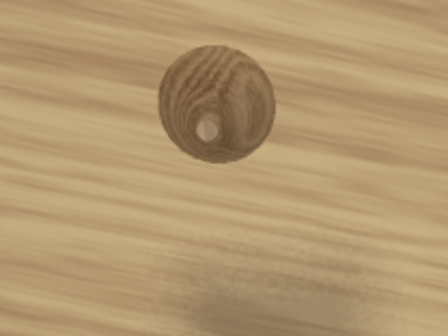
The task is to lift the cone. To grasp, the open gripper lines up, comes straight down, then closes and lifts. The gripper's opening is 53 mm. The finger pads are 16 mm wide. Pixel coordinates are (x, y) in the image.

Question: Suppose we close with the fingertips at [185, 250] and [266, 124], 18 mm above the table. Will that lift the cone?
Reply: No.
